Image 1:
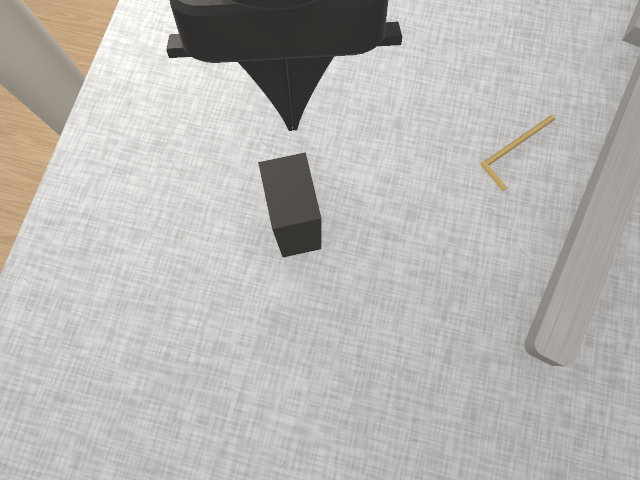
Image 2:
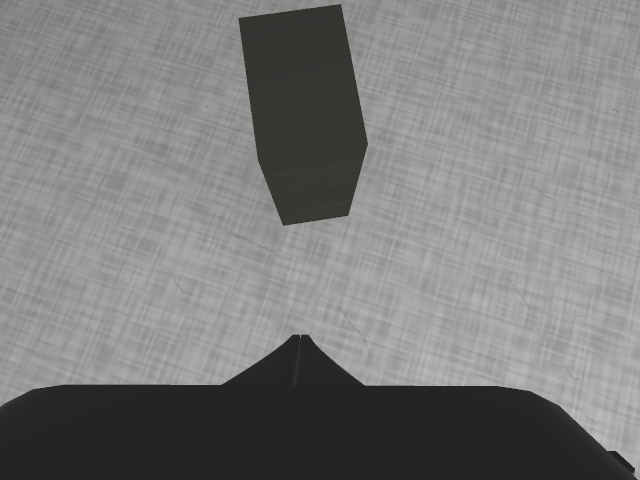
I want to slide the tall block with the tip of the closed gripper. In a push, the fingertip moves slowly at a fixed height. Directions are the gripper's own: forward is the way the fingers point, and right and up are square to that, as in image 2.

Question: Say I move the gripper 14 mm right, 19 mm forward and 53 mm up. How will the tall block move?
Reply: It slides, and turns counterclockwise by about 20° (seen from above).

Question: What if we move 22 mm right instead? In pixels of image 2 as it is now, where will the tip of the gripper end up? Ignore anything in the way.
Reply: (365, 358)

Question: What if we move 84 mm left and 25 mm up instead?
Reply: (45, 285)

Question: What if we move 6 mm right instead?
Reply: (318, 357)
